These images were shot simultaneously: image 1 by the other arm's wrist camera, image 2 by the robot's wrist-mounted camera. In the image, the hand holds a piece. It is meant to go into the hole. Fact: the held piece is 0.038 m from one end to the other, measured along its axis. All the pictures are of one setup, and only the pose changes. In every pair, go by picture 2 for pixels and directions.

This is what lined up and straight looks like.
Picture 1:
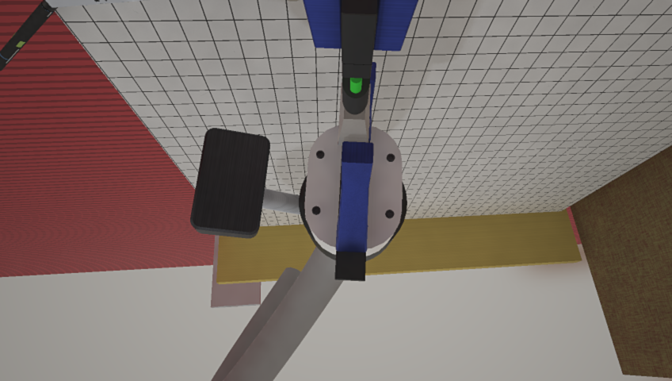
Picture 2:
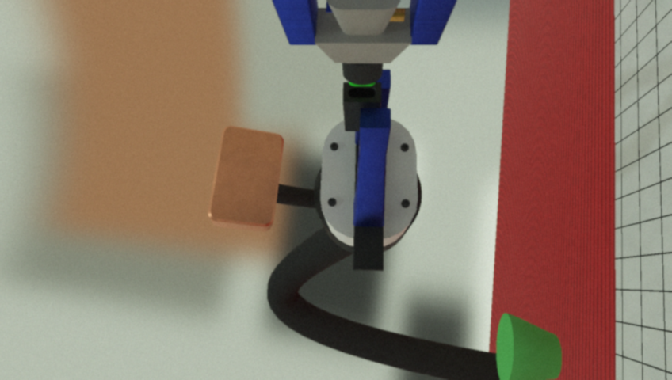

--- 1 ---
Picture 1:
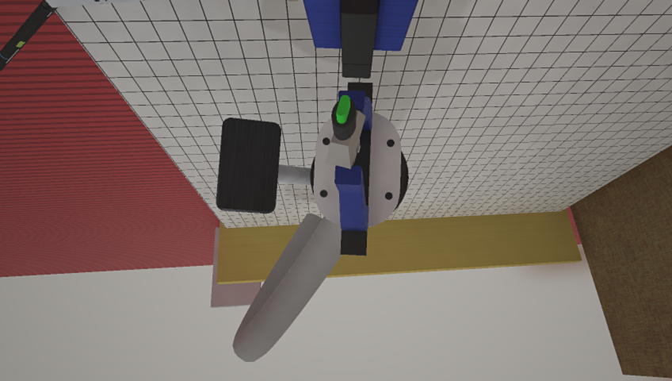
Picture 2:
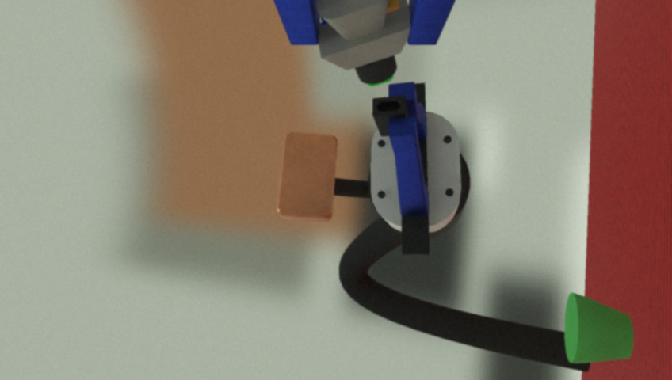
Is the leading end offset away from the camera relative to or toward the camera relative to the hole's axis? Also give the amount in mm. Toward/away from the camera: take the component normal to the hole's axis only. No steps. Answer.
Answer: 4.3 mm toward
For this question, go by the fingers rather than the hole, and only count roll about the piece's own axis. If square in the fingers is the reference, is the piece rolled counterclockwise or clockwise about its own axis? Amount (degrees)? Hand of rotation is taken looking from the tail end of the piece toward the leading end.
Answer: 12° counterclockwise
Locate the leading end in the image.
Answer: (380, 79)
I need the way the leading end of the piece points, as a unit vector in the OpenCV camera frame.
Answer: [0.26, 0.24, 0.93]
